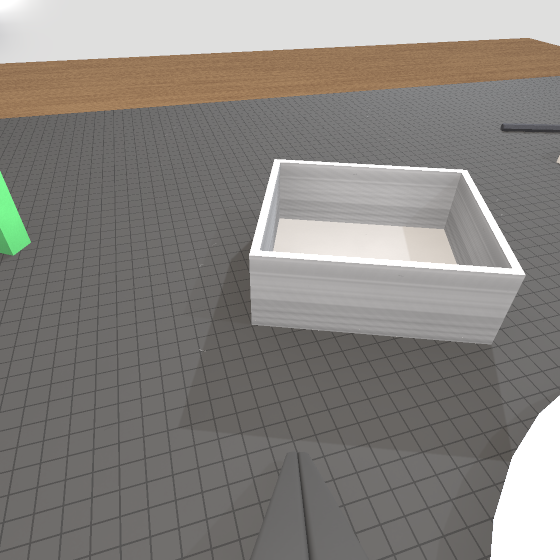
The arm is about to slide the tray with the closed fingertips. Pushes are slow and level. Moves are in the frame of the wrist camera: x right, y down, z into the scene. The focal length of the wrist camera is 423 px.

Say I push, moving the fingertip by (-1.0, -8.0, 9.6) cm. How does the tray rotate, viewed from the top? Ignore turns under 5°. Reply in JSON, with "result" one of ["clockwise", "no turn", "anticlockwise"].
{"result": "clockwise"}
